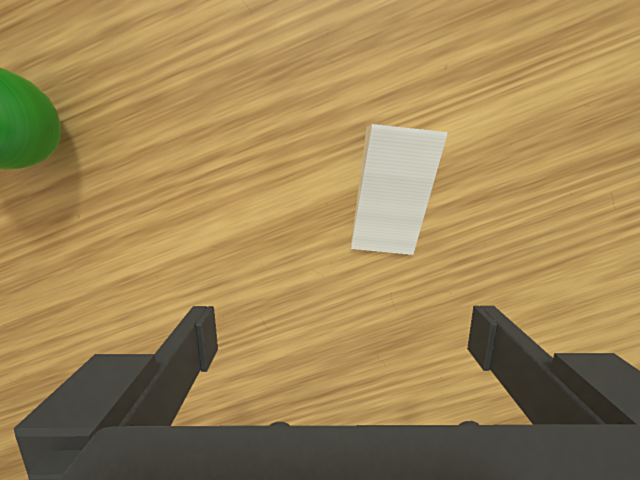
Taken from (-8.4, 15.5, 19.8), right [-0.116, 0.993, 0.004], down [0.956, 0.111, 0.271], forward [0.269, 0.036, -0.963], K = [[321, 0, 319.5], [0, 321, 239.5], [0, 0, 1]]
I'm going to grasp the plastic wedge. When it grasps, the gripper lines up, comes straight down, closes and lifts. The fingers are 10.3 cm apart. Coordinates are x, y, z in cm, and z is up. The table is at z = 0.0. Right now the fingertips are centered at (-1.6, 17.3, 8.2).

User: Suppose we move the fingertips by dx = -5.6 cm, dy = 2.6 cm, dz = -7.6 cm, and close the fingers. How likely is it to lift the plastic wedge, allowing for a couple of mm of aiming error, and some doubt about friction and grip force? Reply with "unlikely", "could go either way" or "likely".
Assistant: likely

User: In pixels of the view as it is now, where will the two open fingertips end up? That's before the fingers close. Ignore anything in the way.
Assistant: (303, 180) and (478, 179)

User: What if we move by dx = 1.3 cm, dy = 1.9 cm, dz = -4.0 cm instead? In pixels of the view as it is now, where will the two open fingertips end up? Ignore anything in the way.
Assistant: (273, 313) and (463, 312)

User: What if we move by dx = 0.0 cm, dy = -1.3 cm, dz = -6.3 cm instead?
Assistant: (226, 268) and (399, 268)

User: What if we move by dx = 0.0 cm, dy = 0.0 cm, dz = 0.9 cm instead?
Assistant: (209, 340) and (480, 340)
